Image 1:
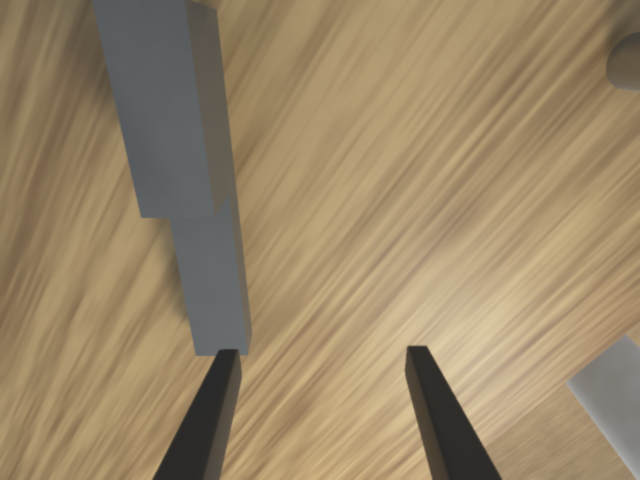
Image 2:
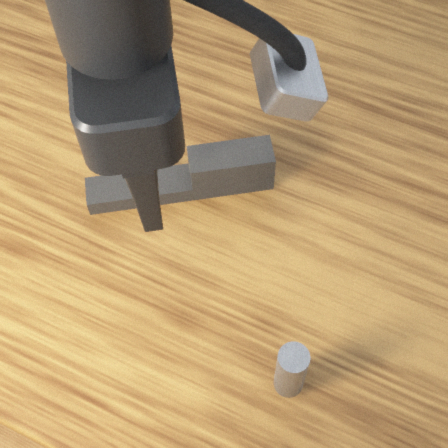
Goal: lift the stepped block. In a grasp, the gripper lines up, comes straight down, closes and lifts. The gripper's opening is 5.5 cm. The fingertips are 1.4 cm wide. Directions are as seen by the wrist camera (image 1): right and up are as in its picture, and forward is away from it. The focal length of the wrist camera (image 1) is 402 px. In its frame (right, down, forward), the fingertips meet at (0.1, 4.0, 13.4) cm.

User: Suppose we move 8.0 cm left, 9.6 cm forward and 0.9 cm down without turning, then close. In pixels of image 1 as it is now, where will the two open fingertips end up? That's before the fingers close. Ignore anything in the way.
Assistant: (133, 327) and (229, 325)

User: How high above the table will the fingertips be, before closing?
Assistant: 0.4 cm

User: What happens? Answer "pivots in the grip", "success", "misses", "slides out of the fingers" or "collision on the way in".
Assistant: collision on the way in
